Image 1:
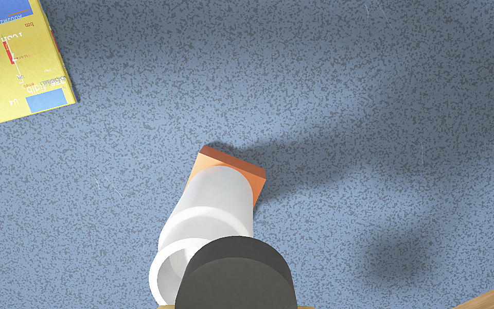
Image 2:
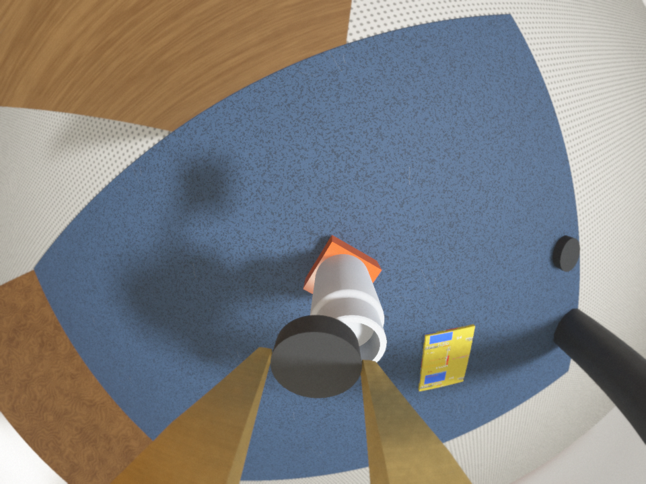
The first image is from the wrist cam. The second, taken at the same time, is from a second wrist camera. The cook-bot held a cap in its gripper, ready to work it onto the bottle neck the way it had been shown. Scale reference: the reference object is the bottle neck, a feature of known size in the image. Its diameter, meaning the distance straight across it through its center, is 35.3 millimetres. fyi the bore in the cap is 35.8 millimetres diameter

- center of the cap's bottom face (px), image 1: (237, 284)
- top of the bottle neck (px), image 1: (196, 283)
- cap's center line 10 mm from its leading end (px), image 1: (236, 304)
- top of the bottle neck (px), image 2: (349, 347)
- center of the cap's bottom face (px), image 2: (317, 349)
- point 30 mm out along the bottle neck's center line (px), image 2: (354, 393)
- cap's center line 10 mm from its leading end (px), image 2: (316, 363)
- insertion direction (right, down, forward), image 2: [0.02, -0.24, 0.97]
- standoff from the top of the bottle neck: 3 mm
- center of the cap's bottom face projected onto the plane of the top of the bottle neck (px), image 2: (317, 346)
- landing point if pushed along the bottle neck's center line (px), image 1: (238, 280)
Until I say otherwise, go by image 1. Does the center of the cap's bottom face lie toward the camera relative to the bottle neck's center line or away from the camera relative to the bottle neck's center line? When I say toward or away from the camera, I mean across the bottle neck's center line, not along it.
toward
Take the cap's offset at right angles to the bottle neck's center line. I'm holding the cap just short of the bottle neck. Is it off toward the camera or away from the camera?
It's off toward the camera.
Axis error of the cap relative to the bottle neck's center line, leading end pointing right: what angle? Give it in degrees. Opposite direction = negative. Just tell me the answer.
0
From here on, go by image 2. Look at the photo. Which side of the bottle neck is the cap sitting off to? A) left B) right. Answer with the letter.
A
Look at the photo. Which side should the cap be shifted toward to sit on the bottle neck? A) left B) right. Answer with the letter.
B
